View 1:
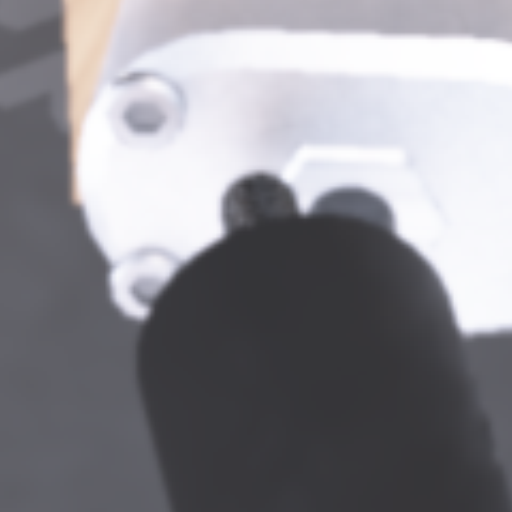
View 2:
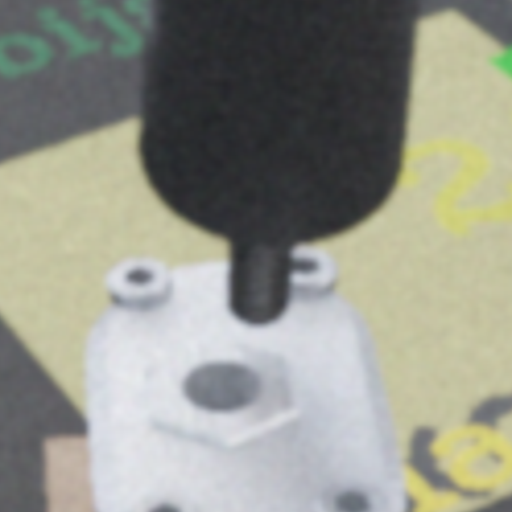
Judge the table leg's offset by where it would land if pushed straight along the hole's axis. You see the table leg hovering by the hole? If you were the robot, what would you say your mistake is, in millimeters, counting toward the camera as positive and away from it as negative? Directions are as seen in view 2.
-7 mm
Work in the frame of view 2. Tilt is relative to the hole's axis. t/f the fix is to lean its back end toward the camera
false
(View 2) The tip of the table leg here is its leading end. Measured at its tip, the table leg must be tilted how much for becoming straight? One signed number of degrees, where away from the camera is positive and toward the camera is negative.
-12°
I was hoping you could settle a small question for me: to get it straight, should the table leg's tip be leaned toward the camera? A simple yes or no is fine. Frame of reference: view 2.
Yes
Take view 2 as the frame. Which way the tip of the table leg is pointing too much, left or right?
It points too much to the left.
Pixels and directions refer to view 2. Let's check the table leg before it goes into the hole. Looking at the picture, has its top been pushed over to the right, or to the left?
Right
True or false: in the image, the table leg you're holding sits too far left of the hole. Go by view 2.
False
